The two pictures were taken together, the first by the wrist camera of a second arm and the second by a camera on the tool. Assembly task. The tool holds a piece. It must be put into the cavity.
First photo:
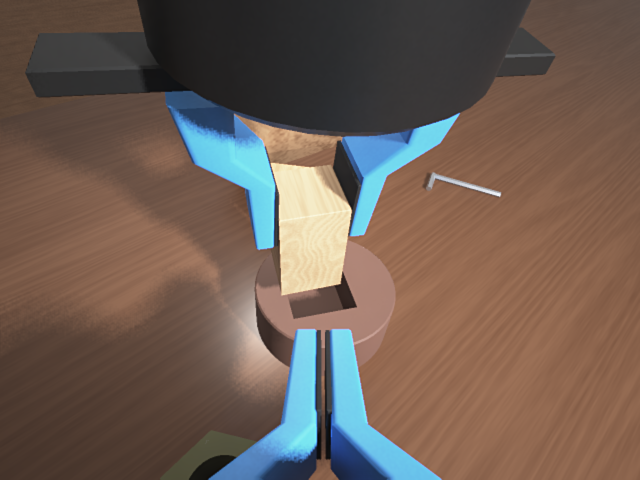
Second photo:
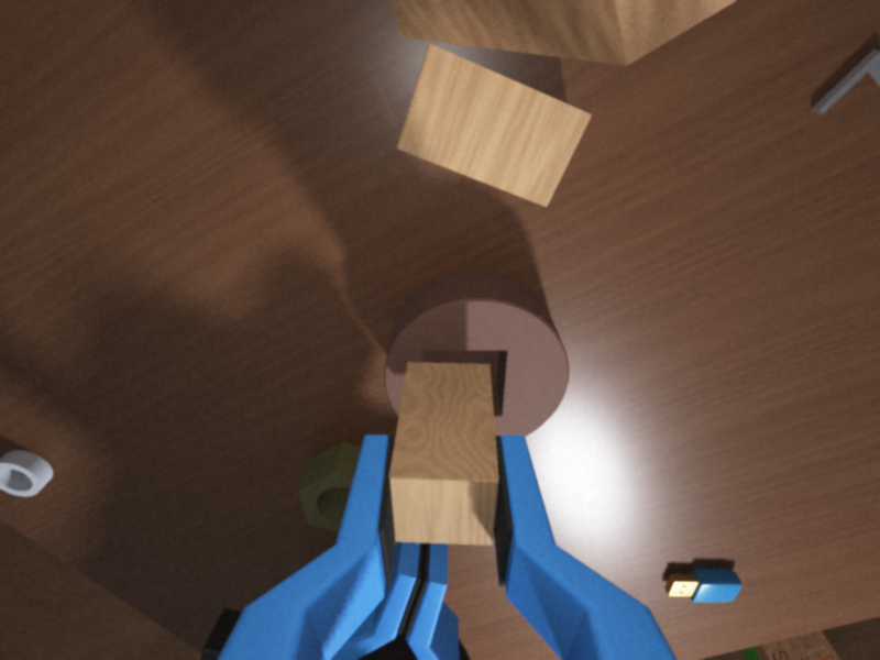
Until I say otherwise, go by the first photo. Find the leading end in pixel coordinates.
(304, 266)

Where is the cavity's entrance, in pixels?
(317, 287)

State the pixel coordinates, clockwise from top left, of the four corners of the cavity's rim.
(280, 268), (338, 259), (357, 307), (293, 319)

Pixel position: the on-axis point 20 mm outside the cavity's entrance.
(321, 254)

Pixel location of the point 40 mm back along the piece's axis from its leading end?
(307, 192)

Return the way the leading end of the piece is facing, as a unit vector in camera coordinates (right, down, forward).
[-0.05, 0.66, 0.75]

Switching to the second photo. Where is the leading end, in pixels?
(448, 393)

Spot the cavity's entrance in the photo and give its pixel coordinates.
(463, 384)

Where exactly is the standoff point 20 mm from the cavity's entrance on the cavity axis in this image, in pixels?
(467, 427)

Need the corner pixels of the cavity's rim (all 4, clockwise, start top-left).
(422, 350), (507, 350), (502, 416), (423, 416)

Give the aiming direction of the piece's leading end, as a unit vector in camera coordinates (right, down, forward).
[0.04, -0.55, 0.84]

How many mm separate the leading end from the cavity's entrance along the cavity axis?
9.8 mm

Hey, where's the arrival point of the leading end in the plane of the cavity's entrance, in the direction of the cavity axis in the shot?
(447, 374)

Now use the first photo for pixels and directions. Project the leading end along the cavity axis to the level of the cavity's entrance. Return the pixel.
(303, 281)

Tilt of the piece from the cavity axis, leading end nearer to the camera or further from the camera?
further

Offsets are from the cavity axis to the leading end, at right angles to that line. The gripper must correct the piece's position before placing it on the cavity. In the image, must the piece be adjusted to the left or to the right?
To the right

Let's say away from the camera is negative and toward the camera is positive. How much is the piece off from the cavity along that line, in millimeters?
-2.1 mm

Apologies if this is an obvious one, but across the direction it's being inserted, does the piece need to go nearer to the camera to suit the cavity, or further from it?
nearer

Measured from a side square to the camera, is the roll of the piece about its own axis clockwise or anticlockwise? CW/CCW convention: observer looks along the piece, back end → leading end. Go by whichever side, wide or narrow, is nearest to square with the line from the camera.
anticlockwise
